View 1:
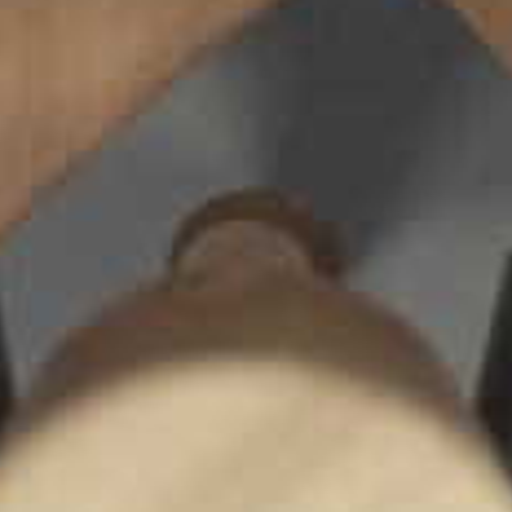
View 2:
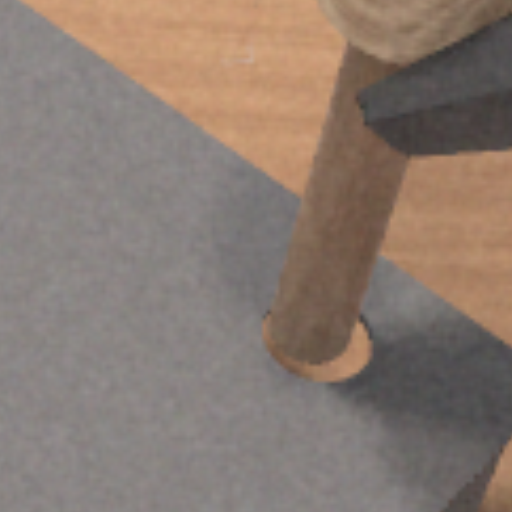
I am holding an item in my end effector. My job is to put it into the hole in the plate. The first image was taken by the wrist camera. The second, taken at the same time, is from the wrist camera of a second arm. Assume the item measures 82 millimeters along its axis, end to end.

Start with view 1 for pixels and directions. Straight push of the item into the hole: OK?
Yes. It's lined up and straight, so slide it straight in.
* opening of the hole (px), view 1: [255, 270]
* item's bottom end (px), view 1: [244, 281]
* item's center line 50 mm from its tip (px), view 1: [243, 435]
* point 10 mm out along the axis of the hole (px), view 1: [256, 290]
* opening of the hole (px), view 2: [317, 335]
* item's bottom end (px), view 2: [309, 329]
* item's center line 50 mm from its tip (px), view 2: [392, 55]
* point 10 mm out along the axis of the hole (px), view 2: [332, 285]
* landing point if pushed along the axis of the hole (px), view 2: [309, 329]
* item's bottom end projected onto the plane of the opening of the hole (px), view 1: [244, 281]
